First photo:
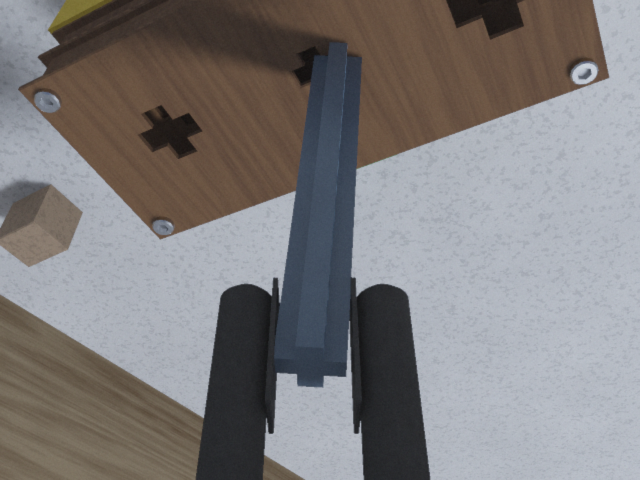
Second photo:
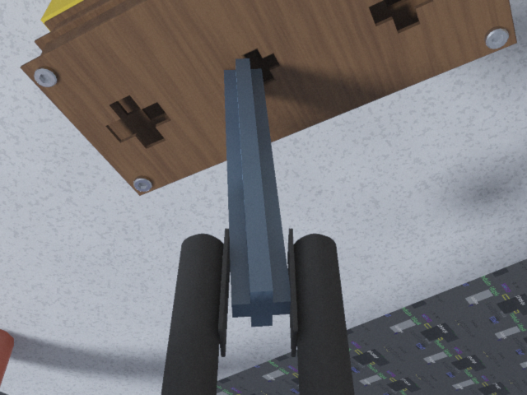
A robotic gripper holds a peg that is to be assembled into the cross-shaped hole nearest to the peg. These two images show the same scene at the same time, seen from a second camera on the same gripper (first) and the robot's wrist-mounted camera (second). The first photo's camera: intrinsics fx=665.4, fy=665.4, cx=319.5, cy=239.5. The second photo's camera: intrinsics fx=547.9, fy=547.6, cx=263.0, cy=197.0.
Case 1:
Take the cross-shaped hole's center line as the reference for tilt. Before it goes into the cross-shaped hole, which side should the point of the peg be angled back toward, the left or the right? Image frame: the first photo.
It should be angled back toward the left.

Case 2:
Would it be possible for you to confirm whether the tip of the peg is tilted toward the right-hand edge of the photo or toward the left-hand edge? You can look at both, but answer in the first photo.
It is tilted toward the right-hand edge.

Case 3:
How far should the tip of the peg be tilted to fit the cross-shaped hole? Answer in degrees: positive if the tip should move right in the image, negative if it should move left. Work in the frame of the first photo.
-2.4°

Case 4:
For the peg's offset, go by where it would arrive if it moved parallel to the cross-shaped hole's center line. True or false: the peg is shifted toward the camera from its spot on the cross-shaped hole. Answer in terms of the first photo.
True

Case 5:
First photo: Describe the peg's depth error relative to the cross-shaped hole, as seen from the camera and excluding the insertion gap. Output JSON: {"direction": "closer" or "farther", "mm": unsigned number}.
{"direction": "closer", "mm": 2.3}

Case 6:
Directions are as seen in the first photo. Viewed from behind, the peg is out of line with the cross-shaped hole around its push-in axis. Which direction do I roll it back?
Counterclockwise

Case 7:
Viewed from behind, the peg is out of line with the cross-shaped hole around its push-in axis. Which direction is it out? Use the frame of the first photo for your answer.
Clockwise

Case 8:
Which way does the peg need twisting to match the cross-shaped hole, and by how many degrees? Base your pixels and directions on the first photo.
Counterclockwise, 26.5°

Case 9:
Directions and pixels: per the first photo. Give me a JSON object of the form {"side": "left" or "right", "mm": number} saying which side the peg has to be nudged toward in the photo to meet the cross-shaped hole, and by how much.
{"side": "left", "mm": 4.9}
